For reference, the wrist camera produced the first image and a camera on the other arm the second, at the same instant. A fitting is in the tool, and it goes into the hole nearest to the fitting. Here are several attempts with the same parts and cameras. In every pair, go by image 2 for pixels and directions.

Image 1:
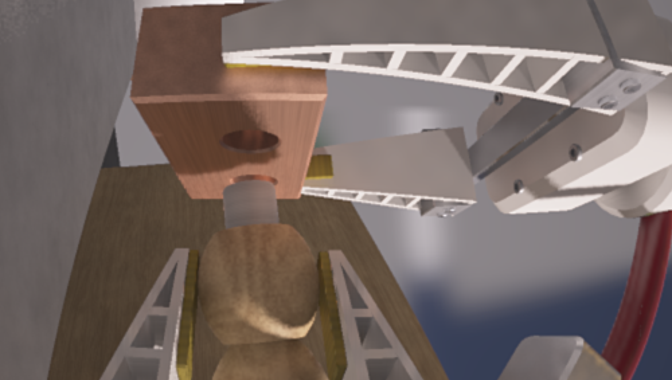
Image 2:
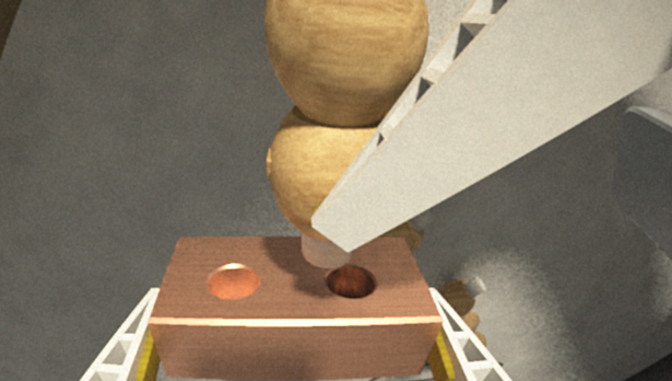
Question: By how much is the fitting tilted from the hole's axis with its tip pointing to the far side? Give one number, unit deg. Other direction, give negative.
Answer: 6.2
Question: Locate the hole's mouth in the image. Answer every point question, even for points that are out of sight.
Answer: (350, 280)
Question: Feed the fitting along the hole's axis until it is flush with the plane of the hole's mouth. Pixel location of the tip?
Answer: (324, 279)
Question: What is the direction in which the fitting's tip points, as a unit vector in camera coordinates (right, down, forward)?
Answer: [0.00, 0.73, 0.69]

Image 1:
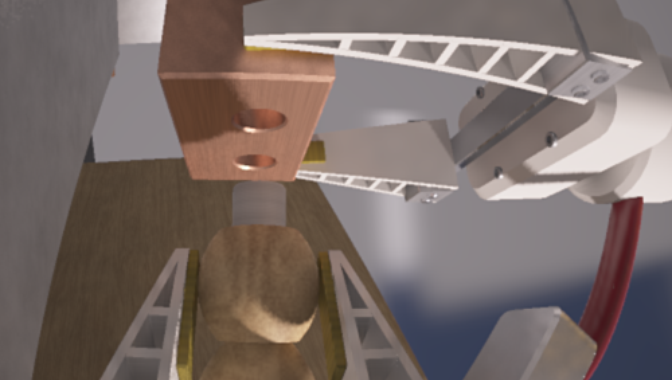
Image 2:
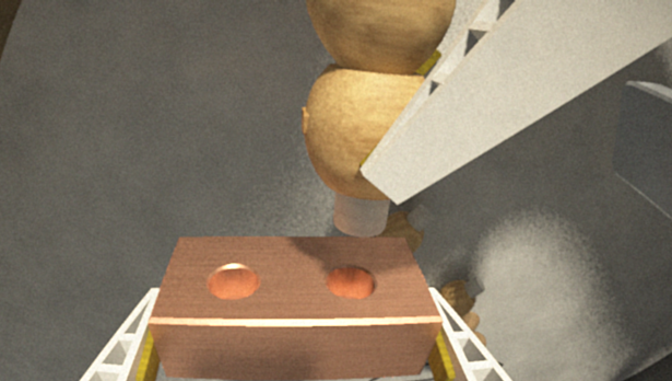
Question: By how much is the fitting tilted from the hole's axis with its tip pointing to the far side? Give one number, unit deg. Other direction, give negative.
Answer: 0.0
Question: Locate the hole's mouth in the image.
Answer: (350, 280)
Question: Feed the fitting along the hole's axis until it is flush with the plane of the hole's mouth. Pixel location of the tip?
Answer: (350, 280)
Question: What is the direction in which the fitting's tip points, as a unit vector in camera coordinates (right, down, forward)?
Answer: [0.00, 0.80, 0.60]

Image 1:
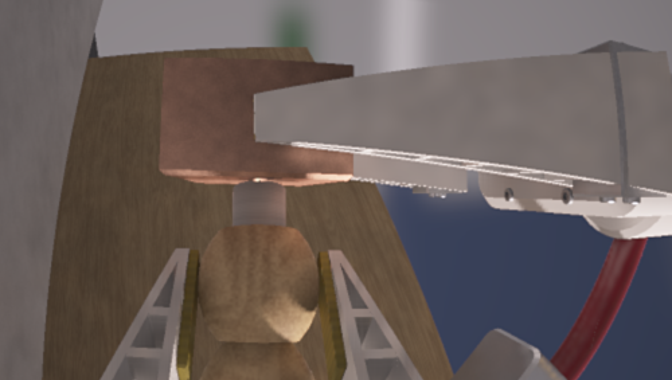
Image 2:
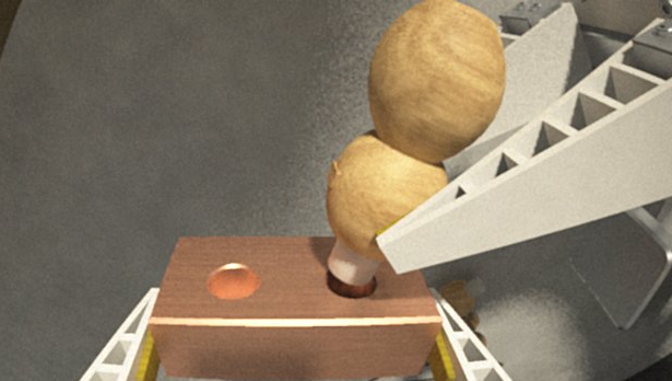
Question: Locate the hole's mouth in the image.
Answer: (350, 280)
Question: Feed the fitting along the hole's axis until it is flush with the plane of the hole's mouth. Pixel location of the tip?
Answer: (348, 275)
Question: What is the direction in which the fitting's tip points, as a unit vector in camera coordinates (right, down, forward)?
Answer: [-0.27, 0.76, 0.59]

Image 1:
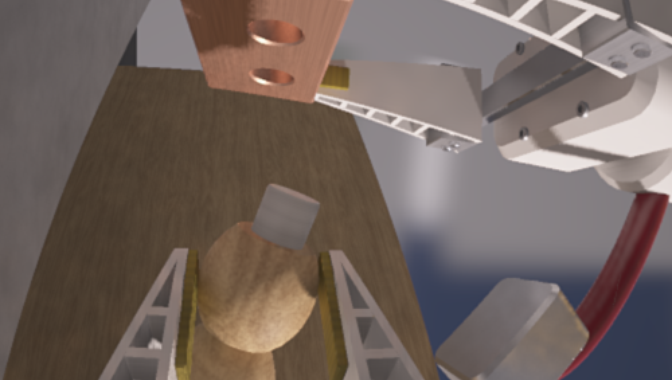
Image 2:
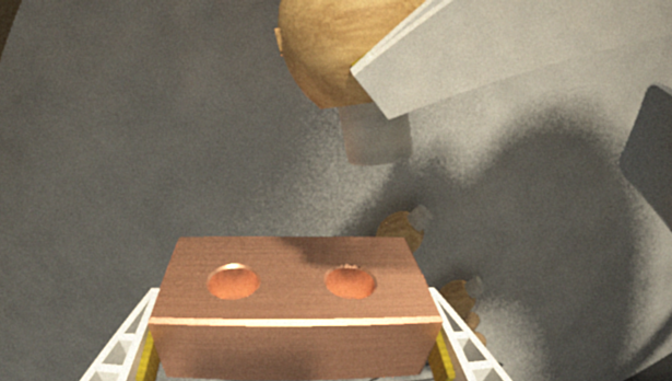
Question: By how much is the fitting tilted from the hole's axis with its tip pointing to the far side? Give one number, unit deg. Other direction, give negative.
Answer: -8.0
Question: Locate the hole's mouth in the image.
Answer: (350, 280)
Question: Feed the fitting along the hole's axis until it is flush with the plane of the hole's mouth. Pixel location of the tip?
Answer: (356, 307)
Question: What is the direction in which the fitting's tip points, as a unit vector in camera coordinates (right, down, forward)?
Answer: [0.22, 0.88, 0.42]

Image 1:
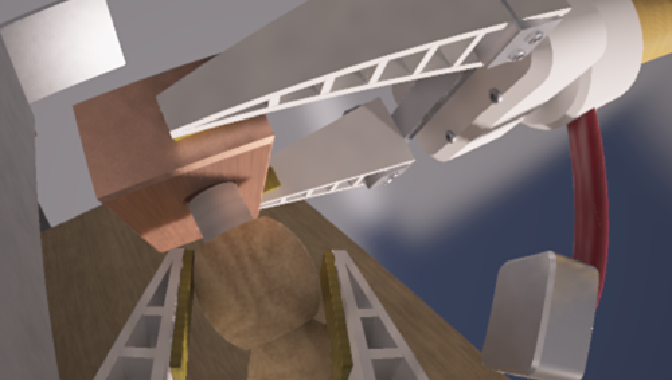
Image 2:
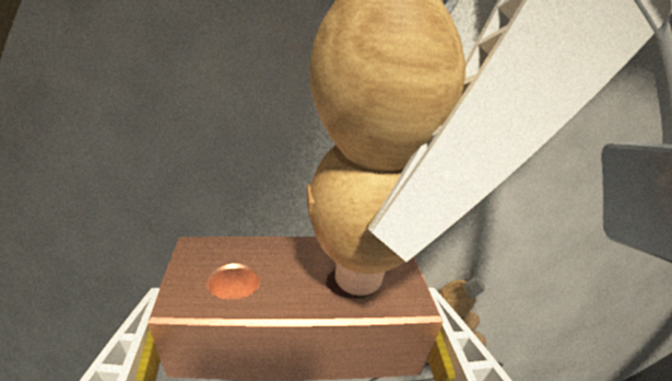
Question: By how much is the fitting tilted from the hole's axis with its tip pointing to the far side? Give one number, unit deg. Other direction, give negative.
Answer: 6.3
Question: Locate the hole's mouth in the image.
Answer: (350, 280)
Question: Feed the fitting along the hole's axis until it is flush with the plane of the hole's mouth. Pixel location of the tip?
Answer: (358, 280)
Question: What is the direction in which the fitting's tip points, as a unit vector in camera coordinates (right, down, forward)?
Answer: [0.02, 0.73, 0.69]
